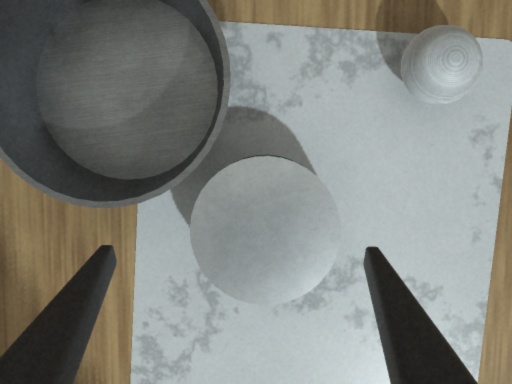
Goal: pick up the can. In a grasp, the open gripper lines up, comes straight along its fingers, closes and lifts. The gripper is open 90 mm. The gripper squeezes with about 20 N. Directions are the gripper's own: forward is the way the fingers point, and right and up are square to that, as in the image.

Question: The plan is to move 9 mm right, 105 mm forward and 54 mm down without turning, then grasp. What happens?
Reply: It's held firmly, and lifts cleanly.
